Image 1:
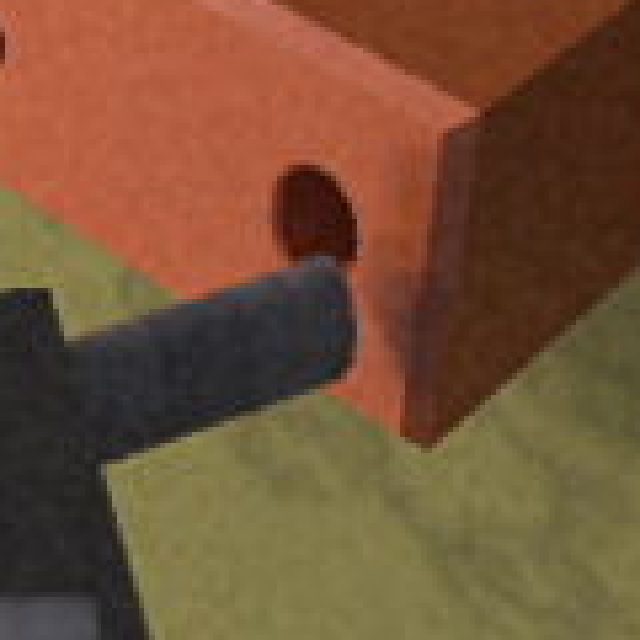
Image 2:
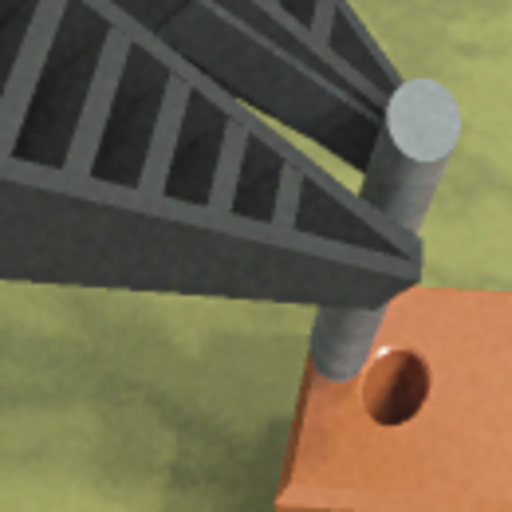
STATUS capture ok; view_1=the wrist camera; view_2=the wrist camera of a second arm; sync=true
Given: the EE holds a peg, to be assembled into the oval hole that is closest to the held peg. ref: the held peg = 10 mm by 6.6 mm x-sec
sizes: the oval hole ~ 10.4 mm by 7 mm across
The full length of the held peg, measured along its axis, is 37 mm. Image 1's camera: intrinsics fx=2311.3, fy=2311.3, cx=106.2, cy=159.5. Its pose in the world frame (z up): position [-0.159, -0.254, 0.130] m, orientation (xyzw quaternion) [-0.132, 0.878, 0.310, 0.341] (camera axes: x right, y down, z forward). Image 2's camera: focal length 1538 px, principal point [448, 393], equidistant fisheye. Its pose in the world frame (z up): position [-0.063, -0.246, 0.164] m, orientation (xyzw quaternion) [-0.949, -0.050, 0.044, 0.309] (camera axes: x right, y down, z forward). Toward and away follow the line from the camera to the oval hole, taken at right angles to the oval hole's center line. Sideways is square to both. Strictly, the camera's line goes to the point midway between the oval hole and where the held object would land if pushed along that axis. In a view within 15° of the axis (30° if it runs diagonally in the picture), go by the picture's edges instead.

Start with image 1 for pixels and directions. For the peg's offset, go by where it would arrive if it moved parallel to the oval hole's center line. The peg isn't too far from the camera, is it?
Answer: No, it isn't.
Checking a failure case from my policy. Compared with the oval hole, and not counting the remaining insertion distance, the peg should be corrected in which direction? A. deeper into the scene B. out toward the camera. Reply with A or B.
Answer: A
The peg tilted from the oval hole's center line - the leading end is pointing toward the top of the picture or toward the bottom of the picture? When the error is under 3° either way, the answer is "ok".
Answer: Down
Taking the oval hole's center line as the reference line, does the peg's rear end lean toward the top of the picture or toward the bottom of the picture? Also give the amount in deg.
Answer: 16.6° up
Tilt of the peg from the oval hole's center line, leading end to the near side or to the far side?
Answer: Near side
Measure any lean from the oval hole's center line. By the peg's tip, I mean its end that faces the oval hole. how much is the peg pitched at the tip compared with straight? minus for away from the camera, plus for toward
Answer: +8.3°
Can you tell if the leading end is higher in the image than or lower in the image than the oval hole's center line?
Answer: Lower
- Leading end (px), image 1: [328, 319]
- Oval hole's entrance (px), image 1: [314, 230]
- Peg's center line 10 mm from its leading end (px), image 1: [201, 363]
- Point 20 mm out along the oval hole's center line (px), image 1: [119, 376]
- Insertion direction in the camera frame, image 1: [0.68, -0.45, 0.58]
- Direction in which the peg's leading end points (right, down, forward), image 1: [0.88, -0.26, 0.41]
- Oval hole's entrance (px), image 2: [394, 384]
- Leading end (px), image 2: [339, 343]
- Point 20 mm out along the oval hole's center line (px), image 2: [378, 264]
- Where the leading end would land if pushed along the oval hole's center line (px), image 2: [344, 373]
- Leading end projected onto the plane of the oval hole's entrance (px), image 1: [377, 280]
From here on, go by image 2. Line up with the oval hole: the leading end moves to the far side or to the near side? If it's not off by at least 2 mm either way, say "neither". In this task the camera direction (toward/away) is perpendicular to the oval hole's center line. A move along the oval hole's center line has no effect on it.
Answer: Near side
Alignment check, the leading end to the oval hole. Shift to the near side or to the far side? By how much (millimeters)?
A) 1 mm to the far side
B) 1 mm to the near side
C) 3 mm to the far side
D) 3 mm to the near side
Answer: D
